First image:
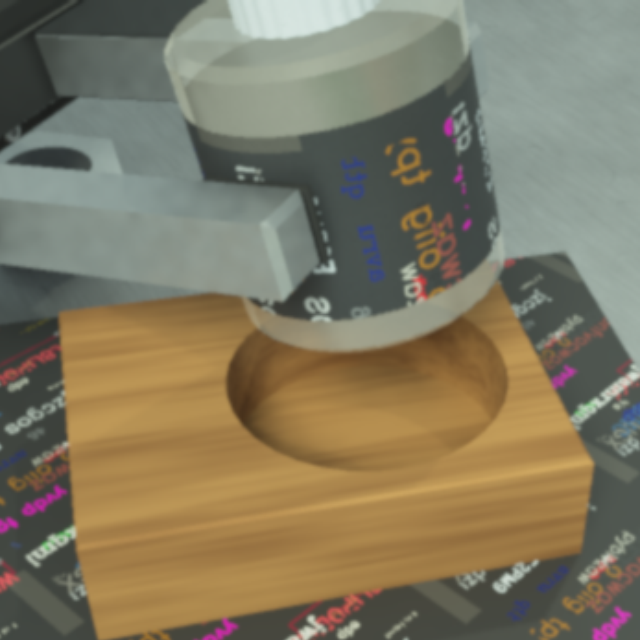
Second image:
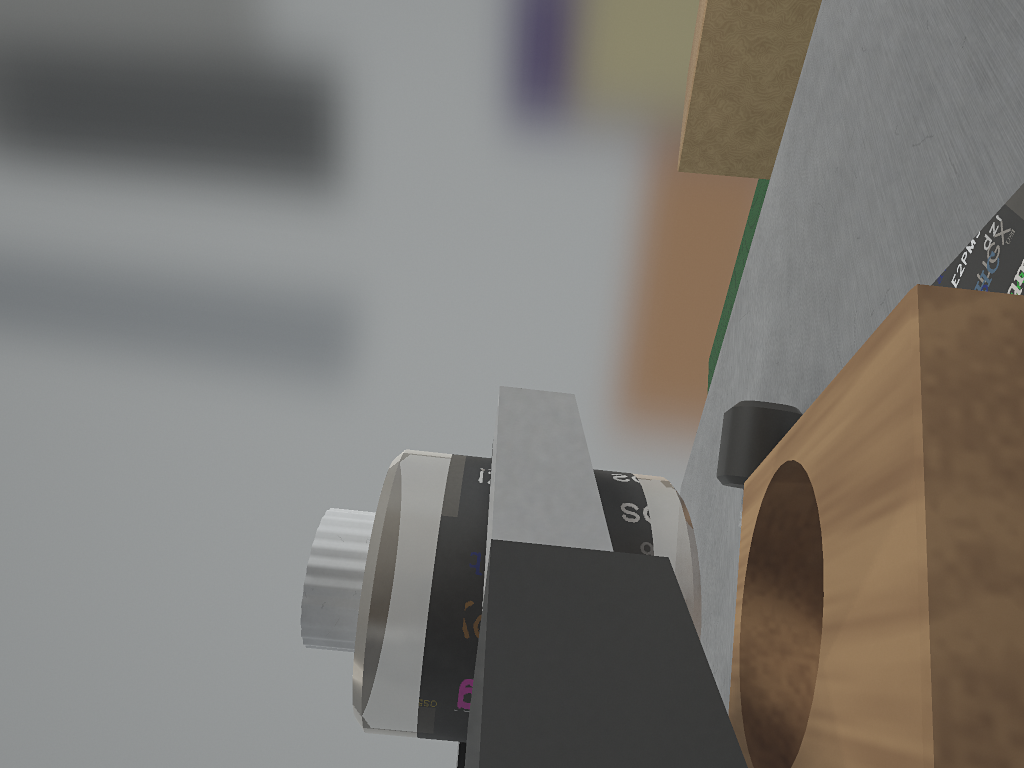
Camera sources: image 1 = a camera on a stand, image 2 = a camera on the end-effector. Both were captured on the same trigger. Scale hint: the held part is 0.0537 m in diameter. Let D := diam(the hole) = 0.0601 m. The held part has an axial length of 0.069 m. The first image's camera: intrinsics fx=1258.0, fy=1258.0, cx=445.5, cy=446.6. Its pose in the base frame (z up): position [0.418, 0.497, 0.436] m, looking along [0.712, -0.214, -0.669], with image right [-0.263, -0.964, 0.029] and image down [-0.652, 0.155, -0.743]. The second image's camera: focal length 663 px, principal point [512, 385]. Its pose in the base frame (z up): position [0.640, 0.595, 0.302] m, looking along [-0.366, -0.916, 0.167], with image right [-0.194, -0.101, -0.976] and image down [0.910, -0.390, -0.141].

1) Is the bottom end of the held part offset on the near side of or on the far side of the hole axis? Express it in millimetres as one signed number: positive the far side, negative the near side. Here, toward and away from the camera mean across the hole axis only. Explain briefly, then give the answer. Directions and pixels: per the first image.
The first image: leading end at [376, 281], hole at [367, 375]
The second image: leading end at [659, 609], hole at [773, 611]
Let g be the gap along the axis, d the offset away from the first image's camera, and s the offset to the right in the first image
s ≈ 2.0 mm
In the first image it looks 19.2 mm out along the axis: 0.78 g + 0.63 d = 19.2
In the second image it looks 3.8 mm across the axis (down is positive): 1.0 d - 0.09 s = 3.8
Solving: g = 21.4 mm, d = 4.0 mm
Answer: 4.0

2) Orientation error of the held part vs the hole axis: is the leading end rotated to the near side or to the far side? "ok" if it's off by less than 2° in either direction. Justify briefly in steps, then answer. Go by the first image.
If it were straight, the held part would be seen about 55° from end-on
It's seen about 60° from end-on
Its back end leans 60 - 55 = 5° to the far side, so its leading end points to the near side
Answer: near side

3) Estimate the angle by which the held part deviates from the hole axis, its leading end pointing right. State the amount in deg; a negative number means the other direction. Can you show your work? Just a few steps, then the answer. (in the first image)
Leading end at [376, 281]
50 mm back along its center line: [318, 45]
If it were straight, that would be at [373, 47]
The difference has a component of 55.7 px left
At about 5.6 px/mm, that's 55.7 / 5.6 = 9.9 mm
Its back end leans asin(9.9 / 50) = 11° that way, so its leading end points right
Answer: 11
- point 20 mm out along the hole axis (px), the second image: [670, 591]
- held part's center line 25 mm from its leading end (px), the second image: [538, 597]
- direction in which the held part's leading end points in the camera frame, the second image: [0.99, 0.11, 0.04]
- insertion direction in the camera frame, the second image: [0.98, 0.14, -0.17]
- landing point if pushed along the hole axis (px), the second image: [769, 630]
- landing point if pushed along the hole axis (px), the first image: [376, 363]
